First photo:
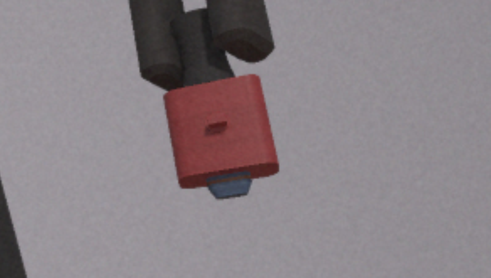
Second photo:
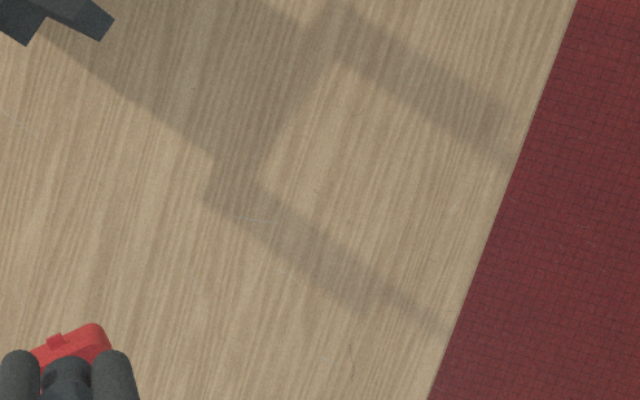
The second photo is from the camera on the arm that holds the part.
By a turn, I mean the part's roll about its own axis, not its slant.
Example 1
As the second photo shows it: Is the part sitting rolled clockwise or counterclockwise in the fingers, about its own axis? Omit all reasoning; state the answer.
counterclockwise

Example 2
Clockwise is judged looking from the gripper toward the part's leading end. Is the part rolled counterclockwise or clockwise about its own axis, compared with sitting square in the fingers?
counterclockwise
